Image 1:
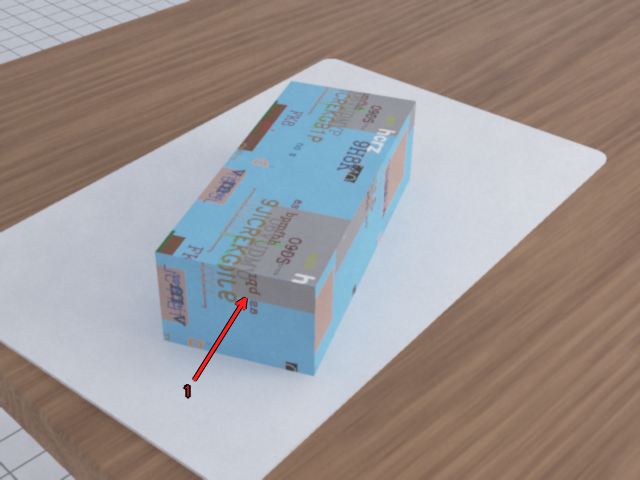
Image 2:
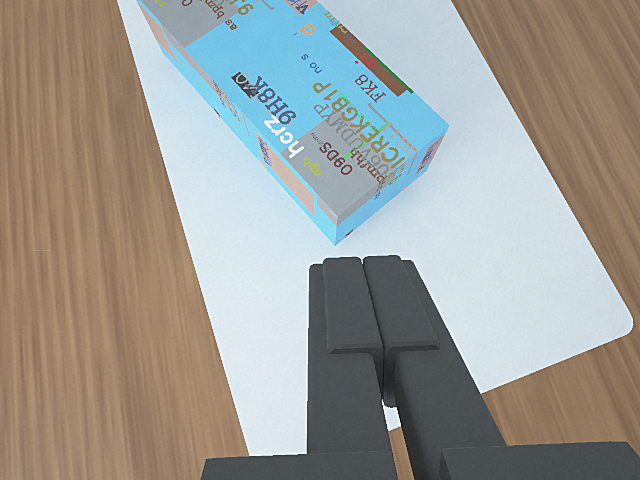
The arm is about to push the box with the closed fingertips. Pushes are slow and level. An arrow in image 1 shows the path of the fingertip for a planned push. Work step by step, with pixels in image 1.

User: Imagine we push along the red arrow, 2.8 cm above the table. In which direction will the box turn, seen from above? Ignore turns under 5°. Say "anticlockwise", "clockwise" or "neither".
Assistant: Center of mass: (301, 210)
Path: (194, 379) to (244, 299)
The line of the push goes through the center of mass.
That leaves almost no lever to turn it.
Answer: neither
